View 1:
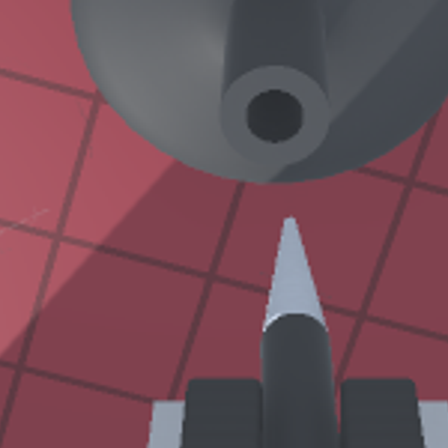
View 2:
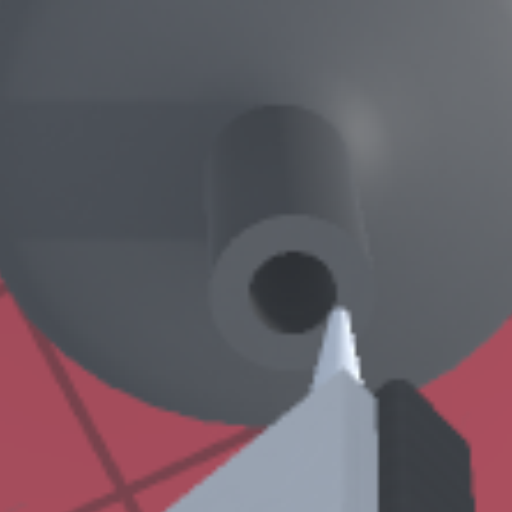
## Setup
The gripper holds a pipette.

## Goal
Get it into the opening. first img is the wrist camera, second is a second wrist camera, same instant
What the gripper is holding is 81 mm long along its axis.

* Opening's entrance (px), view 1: (274, 116)
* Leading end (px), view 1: (289, 222)
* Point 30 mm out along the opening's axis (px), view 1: (273, 263)
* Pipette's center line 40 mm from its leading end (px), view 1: (299, 440)
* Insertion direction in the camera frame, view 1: [0.00, -0.34, 0.94]
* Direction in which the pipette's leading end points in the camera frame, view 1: [-0.01, -0.26, 0.97]
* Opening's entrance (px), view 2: (292, 293)
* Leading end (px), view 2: (339, 316)
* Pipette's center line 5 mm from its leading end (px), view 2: (338, 351)
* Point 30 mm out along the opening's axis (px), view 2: (315, 485)
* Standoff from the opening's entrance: 14 mm
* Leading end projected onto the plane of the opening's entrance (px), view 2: (326, 236)
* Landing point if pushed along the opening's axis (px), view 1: (289, 155)
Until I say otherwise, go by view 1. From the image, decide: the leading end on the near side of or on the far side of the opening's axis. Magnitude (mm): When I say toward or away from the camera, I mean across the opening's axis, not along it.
Far side, 5 mm
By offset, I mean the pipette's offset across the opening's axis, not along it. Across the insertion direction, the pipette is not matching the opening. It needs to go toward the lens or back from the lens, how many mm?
Toward the lens, 5 mm.
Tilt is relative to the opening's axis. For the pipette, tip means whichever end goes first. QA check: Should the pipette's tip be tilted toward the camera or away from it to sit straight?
The tip should be tilted 5.0° toward the camera.
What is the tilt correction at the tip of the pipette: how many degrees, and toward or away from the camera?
5.0° toward the camera
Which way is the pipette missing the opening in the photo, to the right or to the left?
It's missing it to the right.
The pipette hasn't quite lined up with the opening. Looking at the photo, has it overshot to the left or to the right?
It has overshot to the right.
